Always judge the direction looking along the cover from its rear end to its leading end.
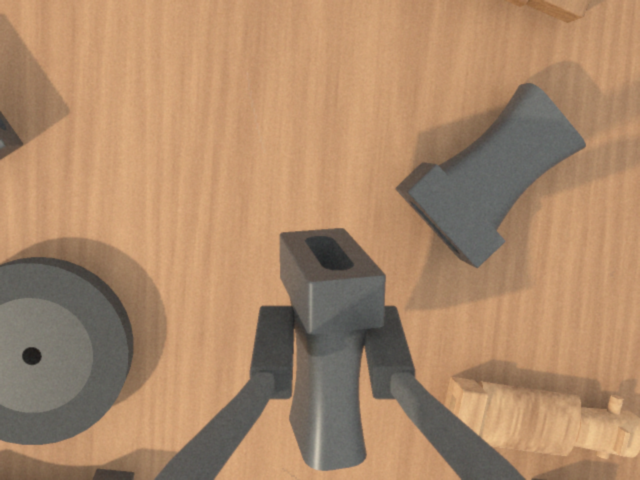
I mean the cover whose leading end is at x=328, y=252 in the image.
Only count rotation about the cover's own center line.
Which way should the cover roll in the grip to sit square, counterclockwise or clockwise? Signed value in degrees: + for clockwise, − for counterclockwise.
-13
